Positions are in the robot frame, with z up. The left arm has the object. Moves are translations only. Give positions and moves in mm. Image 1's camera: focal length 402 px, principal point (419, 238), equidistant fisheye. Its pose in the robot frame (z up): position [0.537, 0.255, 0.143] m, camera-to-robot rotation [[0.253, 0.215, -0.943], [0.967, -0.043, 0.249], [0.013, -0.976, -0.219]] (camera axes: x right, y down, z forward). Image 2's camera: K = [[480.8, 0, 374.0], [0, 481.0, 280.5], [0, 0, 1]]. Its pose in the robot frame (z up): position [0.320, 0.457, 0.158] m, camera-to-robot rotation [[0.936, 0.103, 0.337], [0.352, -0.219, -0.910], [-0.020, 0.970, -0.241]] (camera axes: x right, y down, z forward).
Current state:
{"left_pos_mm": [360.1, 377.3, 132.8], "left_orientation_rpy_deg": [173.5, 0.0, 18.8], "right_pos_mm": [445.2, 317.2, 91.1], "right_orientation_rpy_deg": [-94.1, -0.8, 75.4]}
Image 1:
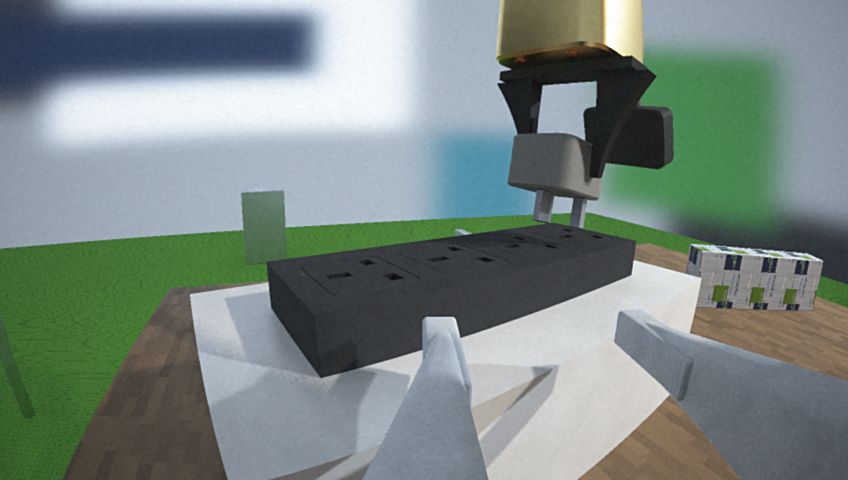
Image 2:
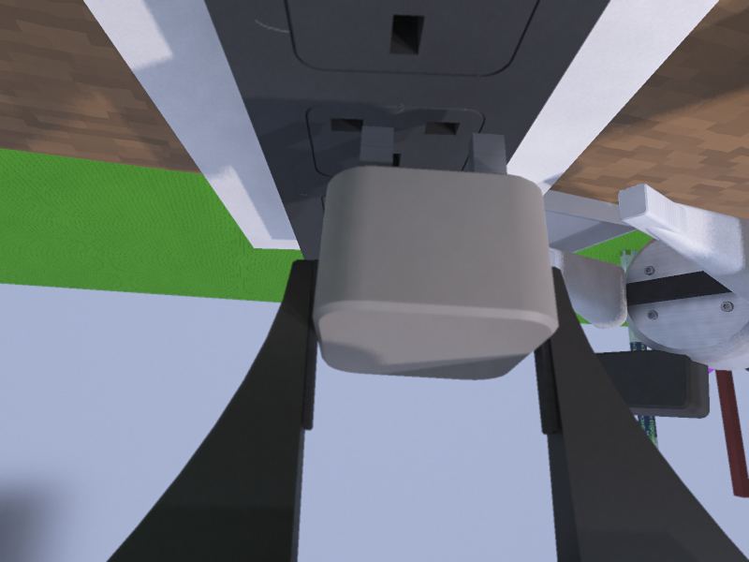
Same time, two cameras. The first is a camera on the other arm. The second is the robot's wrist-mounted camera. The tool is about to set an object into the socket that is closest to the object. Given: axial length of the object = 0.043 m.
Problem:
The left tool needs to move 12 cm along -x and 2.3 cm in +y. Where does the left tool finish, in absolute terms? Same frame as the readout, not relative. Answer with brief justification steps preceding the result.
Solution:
Now at [360.1, 377.3, 132.8]
Move by [-120.0, 23.0, 0.0]
x: 360.1 - 120.0 = 240.1
y: 377.3 + 23.0 = 400.3
z: 132.8 + 0.0 = 132.8
Answer: [240.1, 400.3, 132.8]
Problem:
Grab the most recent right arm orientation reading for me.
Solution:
[-94.1, -0.8, 75.4]
